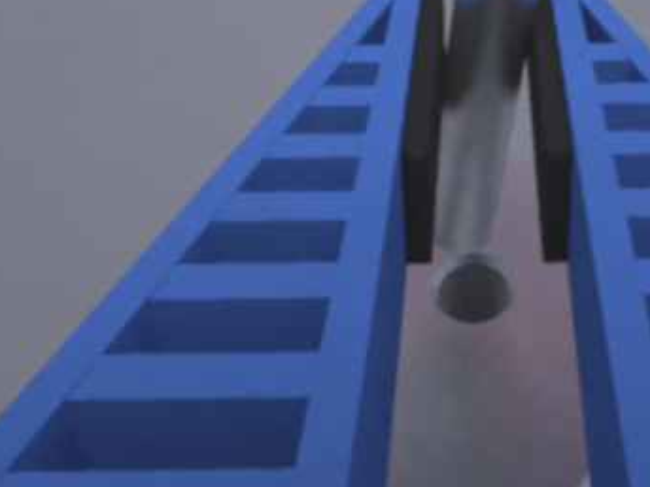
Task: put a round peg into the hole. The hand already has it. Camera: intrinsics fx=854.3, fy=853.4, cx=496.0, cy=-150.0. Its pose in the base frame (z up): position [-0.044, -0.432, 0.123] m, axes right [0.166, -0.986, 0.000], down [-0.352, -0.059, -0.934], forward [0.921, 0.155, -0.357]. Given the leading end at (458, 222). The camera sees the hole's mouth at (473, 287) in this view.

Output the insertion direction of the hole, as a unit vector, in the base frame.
[0.00, 0.00, -1.00]
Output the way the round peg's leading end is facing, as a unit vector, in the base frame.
[0.05, 0.15, -0.99]
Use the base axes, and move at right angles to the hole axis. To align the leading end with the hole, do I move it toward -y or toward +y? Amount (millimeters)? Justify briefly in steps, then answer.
Move to the right ≈ 1.8 mm, along [0.21, -0.98, 0.00]
Move away from the viewer ≈ -0.1 mm, along [0.98, 0.21, 0.00]
y: 1.8 × -0.98 + -0.1 × 0.21 = -1.8 mm
So: -y, 1.8 mm
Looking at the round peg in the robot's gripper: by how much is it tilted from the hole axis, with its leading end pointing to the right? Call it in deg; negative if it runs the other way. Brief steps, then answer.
Leading end at (458, 222)
30 mm back along its center line: (491, 24)
If it were straight, that would be at (453, 10)
The difference has a component of 36.9 px to the right
At about 9.22 px/mm, that's 36.9 / 9.22 = 4.0 mm
Its top leans asin(4.0 / 30) = 8° that way, so its leading end points to the left
So: -8
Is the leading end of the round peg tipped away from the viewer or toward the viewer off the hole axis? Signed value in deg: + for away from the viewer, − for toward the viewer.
5
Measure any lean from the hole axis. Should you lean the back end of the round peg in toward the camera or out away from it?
away
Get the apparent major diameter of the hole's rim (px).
71 px
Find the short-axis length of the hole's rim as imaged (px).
59 px
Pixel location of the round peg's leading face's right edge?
(493, 225)
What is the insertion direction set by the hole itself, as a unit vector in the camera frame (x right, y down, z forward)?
[0.00, 0.93, 0.36]
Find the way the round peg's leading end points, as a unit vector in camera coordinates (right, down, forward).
[-0.14, 0.90, 0.42]
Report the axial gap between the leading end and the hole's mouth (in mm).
10.5 mm
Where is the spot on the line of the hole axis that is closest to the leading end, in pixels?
(472, 222)
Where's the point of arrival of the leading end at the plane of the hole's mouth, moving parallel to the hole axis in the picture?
(459, 287)
